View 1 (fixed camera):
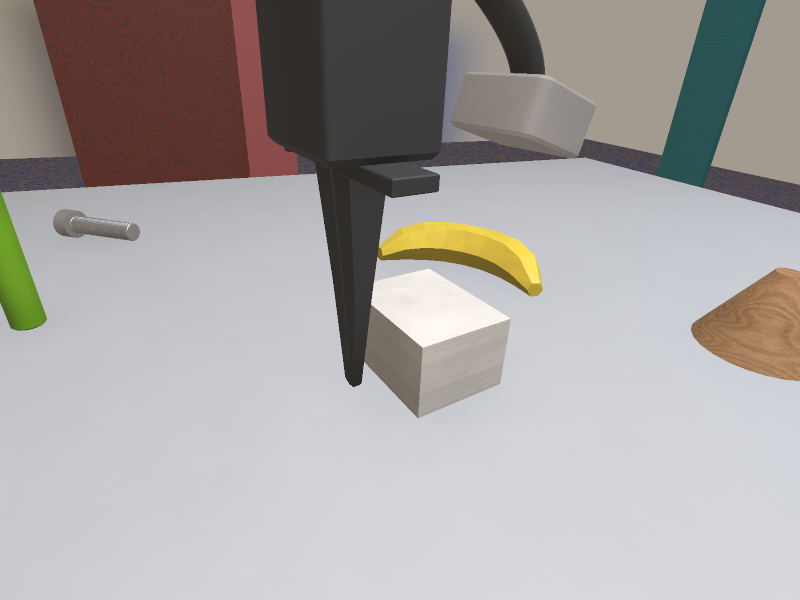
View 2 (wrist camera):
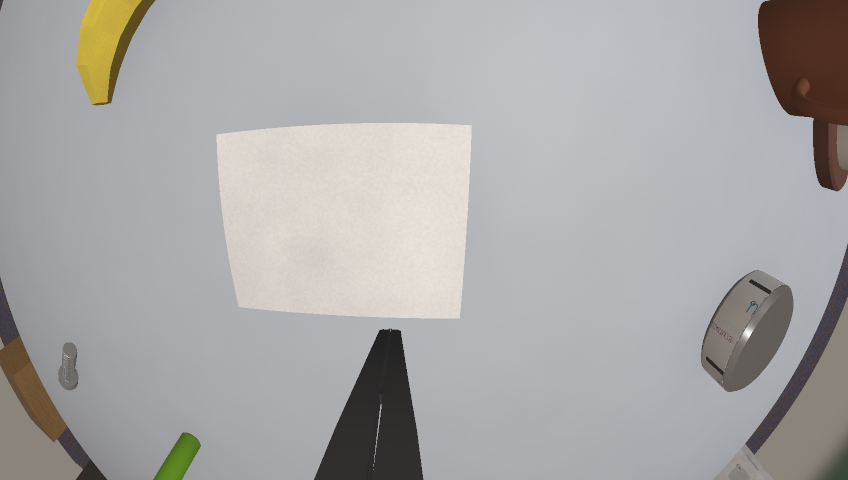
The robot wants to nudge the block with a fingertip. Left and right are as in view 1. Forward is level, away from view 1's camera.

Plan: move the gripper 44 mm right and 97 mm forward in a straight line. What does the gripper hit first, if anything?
The block
